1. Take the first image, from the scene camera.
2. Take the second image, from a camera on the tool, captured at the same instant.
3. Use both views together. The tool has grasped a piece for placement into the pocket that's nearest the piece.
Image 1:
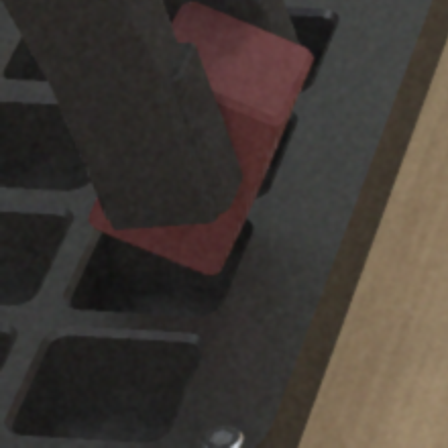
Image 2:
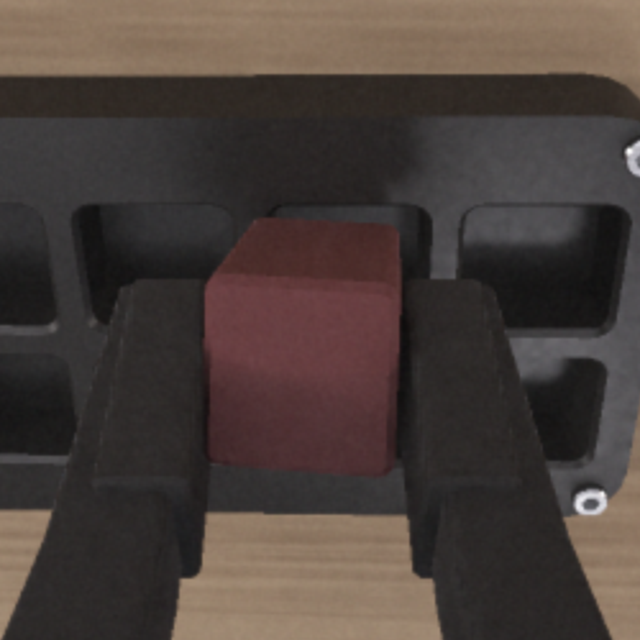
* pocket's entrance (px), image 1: (159, 262)
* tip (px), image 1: (169, 216)
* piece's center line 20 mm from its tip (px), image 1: (211, 112)
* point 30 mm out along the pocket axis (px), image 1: (134, 94)
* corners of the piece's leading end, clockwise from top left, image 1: (129, 158), (244, 206), (210, 276), (91, 227)
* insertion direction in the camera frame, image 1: [-0.01, 0.85, 0.53]
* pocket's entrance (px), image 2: (347, 273)
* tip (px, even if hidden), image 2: (323, 292)
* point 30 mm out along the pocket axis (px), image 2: (350, 445)
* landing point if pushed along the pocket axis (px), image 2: (323, 266)
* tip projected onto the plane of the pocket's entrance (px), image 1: (173, 248)

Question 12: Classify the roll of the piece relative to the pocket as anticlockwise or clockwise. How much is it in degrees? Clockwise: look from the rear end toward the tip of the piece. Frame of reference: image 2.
1.3 degrees clockwise

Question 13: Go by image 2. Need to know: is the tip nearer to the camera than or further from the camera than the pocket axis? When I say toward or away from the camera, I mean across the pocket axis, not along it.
nearer

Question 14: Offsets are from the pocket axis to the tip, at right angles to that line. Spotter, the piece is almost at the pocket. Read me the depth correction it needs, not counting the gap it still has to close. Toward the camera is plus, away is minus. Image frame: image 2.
-1 mm

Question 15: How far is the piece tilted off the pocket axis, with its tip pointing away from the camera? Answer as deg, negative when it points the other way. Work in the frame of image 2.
23.4

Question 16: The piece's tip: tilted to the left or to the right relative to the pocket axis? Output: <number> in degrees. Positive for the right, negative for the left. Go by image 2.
3.9
